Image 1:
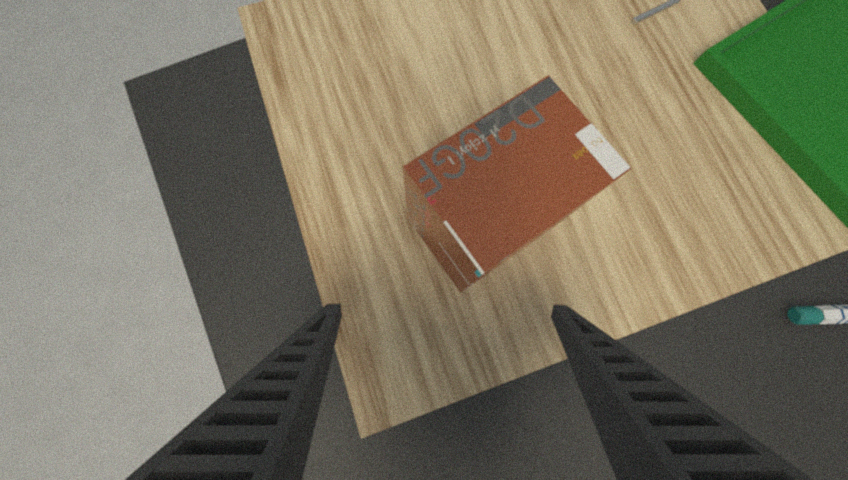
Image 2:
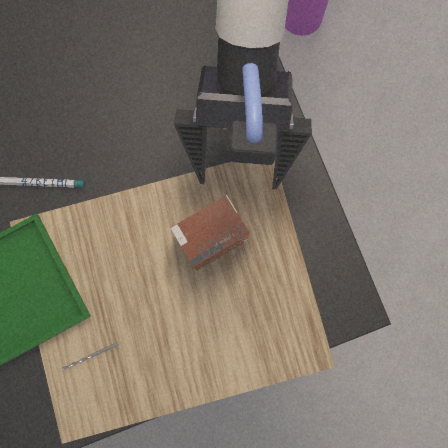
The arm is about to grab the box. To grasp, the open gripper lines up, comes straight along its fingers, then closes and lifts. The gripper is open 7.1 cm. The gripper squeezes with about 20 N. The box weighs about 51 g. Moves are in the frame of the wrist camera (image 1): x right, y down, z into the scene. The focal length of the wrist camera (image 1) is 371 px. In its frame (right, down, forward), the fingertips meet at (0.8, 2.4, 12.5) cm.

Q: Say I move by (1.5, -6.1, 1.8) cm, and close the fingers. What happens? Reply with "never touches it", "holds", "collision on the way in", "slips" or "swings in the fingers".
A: collision on the way in

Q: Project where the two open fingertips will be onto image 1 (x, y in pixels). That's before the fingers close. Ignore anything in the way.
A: (391, 142) and (574, 144)

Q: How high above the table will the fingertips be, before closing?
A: 5.7 cm
